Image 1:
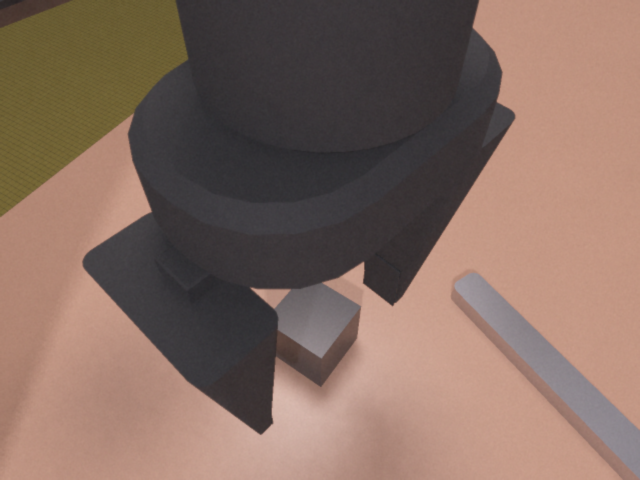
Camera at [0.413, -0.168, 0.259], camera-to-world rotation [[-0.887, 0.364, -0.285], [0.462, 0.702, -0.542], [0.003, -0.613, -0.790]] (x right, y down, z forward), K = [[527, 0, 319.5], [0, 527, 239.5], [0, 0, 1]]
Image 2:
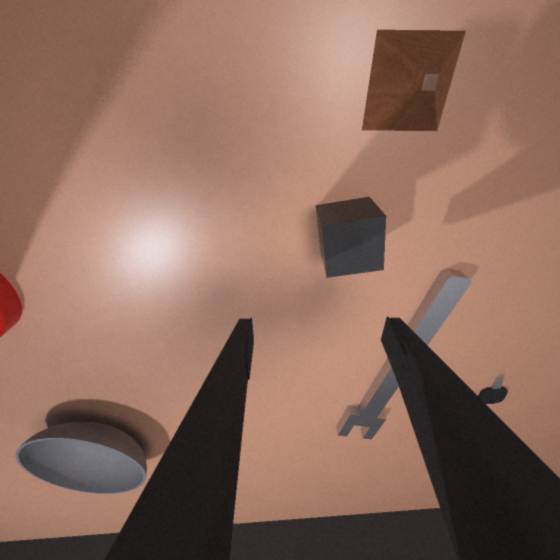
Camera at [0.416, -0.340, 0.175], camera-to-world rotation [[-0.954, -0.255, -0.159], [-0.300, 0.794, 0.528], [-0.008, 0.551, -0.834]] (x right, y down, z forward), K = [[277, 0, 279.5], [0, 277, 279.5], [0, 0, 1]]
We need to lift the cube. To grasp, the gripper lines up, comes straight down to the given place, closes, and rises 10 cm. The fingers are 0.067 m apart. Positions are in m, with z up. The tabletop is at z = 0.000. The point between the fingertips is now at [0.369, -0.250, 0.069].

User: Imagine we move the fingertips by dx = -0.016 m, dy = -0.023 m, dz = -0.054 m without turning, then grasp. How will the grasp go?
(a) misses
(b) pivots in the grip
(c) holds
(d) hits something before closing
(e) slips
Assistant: c

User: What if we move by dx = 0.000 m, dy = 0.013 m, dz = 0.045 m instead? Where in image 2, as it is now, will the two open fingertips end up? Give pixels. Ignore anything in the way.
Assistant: [235, 428] and [400, 427]

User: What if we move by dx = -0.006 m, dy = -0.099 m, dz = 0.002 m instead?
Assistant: [346, 124] and [554, 120]

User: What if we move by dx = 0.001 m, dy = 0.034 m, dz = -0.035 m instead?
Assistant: [243, 327] and [341, 326]

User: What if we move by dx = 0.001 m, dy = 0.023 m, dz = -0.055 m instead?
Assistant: [250, 298] and [342, 297]

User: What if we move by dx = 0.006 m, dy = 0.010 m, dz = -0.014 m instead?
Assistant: [241, 323] and [358, 322]

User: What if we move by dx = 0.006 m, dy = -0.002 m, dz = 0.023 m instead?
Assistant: [237, 359] and [389, 358]

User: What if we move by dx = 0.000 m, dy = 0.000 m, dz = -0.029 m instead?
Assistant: [257, 296] and [368, 295]
